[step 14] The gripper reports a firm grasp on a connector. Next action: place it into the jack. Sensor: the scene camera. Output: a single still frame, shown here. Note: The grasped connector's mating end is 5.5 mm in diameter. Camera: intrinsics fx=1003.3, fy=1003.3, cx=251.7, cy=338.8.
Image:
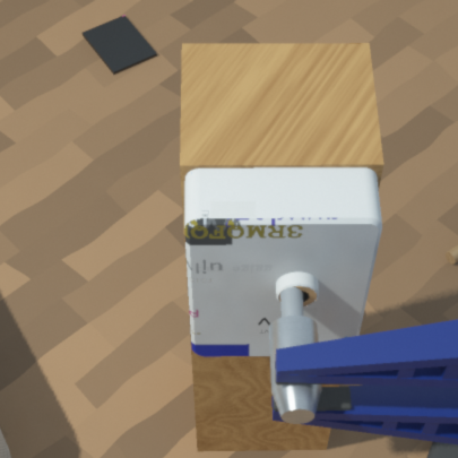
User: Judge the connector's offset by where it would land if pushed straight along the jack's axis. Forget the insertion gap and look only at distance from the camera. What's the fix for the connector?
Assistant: Move it away from the camera.
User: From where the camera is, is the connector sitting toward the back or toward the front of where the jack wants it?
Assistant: front
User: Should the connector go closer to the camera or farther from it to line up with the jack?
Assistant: Farther
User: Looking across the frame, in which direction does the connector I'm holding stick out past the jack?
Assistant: To the left.
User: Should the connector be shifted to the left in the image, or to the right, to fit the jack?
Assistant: It should be shifted to the right.
